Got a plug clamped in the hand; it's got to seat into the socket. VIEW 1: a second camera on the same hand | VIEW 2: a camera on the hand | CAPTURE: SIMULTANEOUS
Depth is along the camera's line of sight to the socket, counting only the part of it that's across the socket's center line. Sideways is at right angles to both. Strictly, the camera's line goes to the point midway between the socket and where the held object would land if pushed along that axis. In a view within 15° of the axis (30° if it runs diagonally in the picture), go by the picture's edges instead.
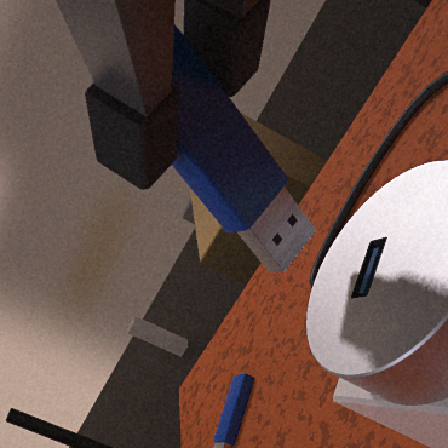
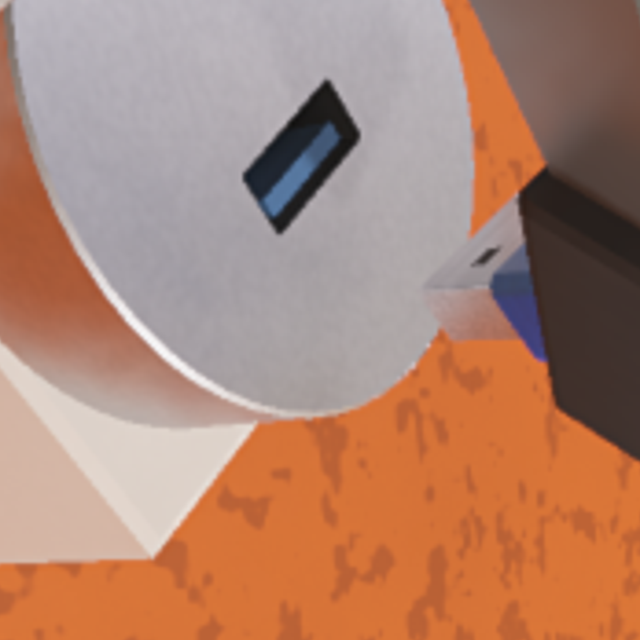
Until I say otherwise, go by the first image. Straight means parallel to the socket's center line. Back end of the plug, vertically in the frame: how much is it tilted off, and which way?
20°, up
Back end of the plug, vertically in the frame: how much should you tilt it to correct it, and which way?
20°, down
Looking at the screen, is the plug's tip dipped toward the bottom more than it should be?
Yes
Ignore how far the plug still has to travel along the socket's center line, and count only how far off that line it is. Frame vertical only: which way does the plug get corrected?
Toward the top
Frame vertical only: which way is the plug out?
Toward the bottom
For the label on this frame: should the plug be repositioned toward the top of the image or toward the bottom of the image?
Top
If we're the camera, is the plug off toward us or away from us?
away from us
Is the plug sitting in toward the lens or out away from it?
out
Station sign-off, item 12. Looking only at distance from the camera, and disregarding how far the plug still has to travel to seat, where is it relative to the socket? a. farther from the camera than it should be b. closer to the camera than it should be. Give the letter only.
a
